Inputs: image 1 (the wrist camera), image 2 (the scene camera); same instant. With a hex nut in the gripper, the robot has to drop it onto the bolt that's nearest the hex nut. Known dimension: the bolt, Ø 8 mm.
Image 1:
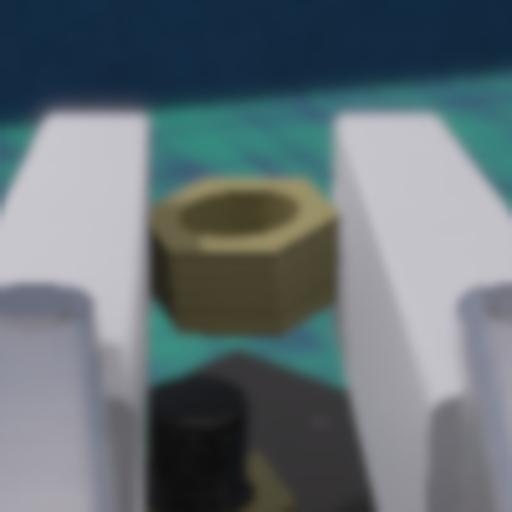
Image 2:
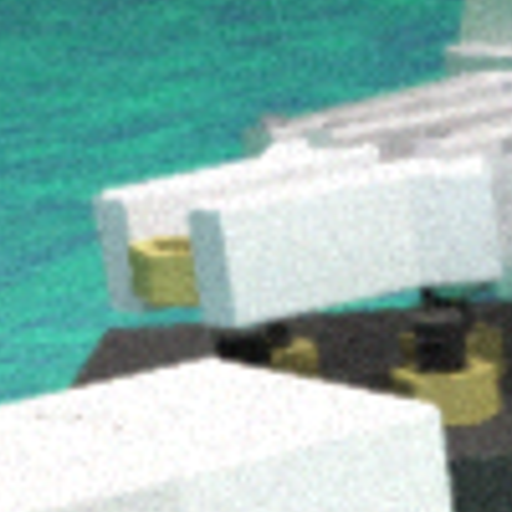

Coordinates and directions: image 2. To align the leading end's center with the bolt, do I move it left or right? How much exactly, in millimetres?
Right, 6.7 mm

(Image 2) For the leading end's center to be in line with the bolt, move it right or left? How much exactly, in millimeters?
Right, 6.7 mm

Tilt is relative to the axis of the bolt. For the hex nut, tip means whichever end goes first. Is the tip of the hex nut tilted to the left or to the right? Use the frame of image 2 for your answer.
The tip is tilted to the left.

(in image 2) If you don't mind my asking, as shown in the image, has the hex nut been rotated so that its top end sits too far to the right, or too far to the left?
Its top end sits 6° too far to the right.

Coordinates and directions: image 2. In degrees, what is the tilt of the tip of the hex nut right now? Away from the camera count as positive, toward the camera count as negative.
+3°

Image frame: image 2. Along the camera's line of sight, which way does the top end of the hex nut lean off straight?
Toward the camera

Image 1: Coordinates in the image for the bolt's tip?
[195, 396]

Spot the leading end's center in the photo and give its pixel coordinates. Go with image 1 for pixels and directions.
[246, 297]

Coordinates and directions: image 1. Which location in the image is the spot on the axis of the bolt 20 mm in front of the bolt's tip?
[196, 126]

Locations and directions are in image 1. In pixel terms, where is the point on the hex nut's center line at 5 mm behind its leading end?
[241, 235]

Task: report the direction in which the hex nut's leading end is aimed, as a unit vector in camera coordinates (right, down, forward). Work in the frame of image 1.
[0.09, 0.94, 0.33]

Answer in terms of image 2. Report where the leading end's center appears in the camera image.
[185, 296]

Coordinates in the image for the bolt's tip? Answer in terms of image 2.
[240, 329]

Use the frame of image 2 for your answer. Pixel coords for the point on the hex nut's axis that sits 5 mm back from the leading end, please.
[183, 259]

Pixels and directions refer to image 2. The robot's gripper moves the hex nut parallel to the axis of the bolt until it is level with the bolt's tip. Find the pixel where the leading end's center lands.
[191, 334]

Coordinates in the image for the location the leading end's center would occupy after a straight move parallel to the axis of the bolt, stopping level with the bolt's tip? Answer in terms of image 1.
[245, 363]

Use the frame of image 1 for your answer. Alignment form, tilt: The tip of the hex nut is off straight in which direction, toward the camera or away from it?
The tip is off straight by 3° away from the camera.

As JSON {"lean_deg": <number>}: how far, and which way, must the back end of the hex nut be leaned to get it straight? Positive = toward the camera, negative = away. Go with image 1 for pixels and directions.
{"lean_deg": -3}
